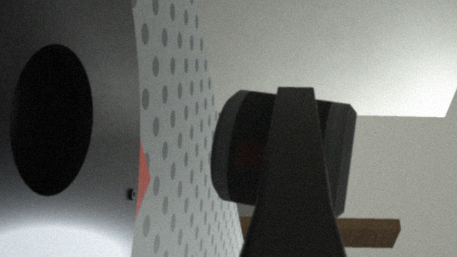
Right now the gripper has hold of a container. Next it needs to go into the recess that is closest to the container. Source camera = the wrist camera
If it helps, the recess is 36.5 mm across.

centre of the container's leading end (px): (227, 143)
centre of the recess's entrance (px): (58, 119)
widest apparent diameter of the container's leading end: 96 px
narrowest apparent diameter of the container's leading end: 27 px
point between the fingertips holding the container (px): (294, 144)
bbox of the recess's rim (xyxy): [9, 44, 93, 196]
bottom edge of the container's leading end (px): (220, 190)
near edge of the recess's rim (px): (10, 116)
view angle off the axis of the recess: 62°
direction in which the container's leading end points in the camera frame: [-0.98, -0.13, 0.15]
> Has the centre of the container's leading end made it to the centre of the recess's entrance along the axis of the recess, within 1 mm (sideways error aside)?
no
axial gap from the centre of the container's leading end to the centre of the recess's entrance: 40 mm
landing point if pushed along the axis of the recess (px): (70, 140)
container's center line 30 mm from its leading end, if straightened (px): (344, 145)
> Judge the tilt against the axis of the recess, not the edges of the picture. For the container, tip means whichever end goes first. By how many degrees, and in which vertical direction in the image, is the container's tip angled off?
7° up
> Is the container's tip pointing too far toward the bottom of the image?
No
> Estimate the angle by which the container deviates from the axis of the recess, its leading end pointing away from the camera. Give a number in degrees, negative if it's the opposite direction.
8
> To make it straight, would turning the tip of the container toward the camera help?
Yes
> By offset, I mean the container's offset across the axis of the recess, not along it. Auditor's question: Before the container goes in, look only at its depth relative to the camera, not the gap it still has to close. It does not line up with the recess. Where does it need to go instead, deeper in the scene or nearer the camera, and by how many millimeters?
Nearer the camera, 6 mm
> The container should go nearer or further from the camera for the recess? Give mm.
Nearer, 6 mm.
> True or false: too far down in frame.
True
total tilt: 11°
